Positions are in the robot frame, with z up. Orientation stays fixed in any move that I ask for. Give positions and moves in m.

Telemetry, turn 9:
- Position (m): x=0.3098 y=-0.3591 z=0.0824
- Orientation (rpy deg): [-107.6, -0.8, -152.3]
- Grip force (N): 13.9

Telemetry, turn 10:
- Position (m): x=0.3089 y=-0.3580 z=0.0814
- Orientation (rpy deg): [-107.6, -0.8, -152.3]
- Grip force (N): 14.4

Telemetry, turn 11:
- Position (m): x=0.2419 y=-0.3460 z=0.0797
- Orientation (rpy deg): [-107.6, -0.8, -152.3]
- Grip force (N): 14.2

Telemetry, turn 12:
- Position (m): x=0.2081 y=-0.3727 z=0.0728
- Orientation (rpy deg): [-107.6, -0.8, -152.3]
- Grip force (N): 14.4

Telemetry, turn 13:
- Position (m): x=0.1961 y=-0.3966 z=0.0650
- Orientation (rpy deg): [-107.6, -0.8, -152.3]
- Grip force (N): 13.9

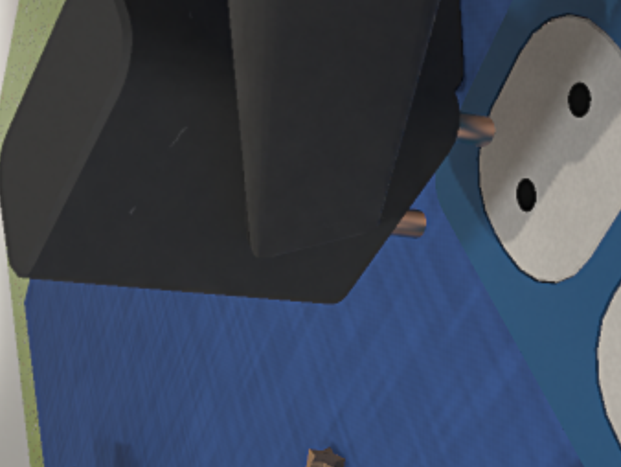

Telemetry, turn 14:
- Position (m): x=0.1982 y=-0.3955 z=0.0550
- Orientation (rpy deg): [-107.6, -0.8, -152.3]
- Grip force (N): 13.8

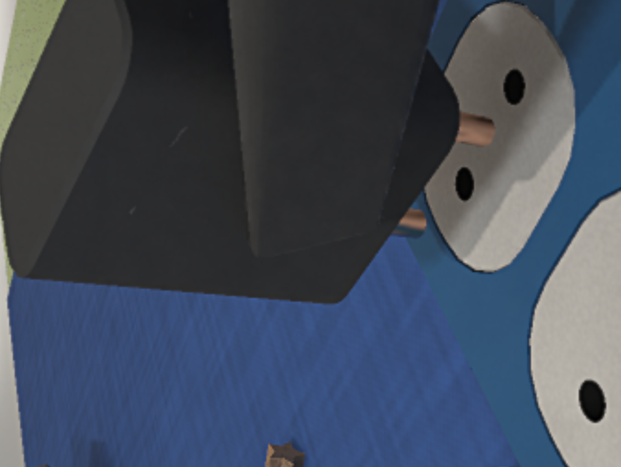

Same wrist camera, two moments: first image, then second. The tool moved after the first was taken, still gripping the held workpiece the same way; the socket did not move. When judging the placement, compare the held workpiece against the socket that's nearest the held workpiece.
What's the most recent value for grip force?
13.8 N
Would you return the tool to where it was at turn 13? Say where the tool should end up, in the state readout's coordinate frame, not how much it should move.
x=0.1961 y=-0.3966 z=0.0650
